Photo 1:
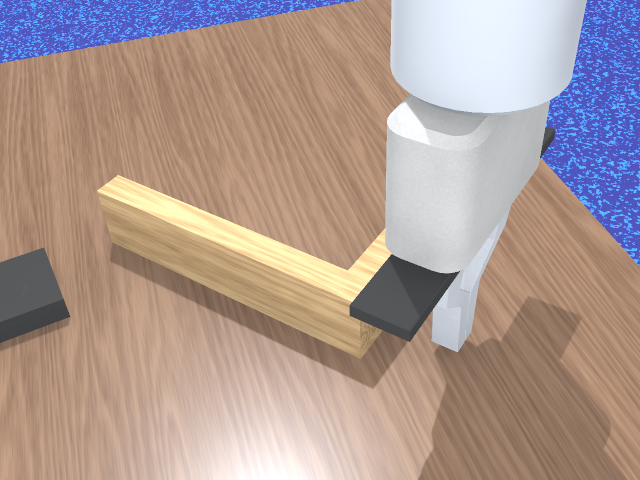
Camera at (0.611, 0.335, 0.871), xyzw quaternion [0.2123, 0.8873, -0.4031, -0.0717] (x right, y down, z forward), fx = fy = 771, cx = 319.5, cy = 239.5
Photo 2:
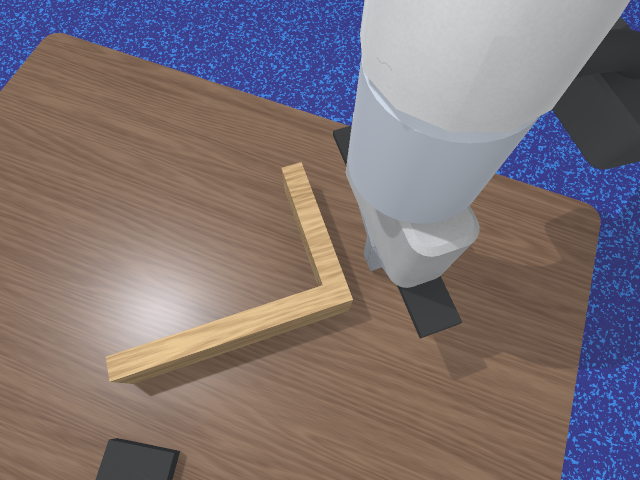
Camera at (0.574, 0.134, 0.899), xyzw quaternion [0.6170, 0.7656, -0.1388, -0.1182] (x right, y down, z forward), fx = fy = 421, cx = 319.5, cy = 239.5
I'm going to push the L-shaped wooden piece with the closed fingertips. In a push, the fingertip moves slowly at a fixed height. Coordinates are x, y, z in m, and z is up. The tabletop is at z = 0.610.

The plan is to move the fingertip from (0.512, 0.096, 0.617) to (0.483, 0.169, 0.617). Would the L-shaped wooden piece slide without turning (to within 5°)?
Yes.
